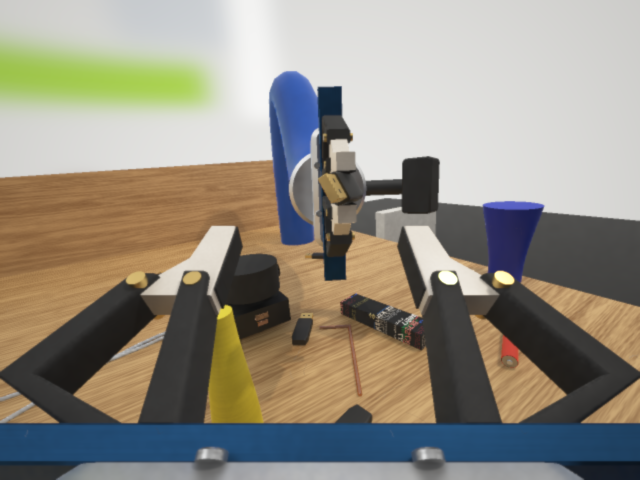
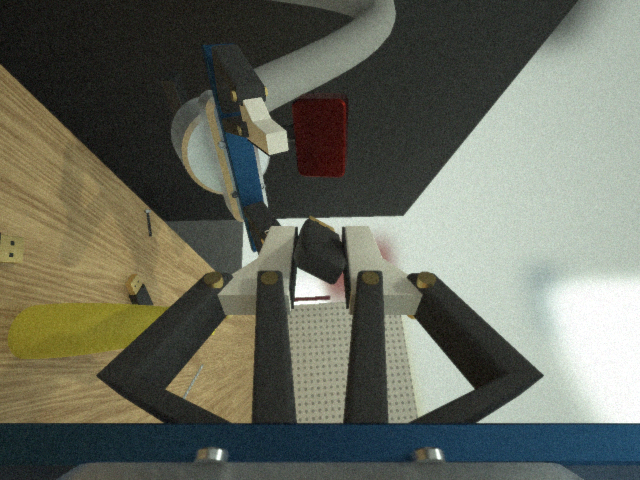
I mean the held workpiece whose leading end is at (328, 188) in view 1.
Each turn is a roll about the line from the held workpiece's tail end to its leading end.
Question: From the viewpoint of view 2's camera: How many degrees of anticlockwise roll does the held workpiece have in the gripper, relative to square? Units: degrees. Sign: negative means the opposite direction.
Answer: -29
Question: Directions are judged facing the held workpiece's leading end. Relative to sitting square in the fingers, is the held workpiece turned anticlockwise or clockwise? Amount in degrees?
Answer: Anticlockwise, 29°
